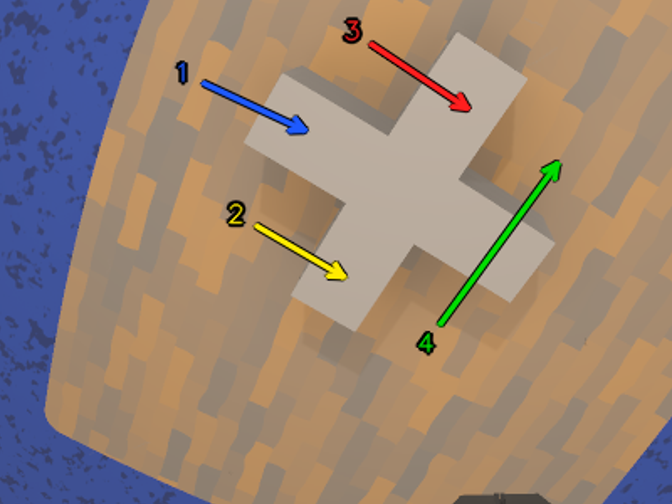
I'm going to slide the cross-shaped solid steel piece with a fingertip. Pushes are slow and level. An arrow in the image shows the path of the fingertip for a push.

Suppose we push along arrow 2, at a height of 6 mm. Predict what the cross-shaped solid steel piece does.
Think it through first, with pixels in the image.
The push goes from [256, 226] to [343, 276].
In the image, it goes mostly right.
The center of mass is at [403, 179]. Projected to the push's height, it's at [405, 173].
The push's line passes below the center of mass.
Pushing right, below the center of mass, turns it counterclockwise.
Answer: It slides, and turns counterclockwise by about 30° (seen from above).
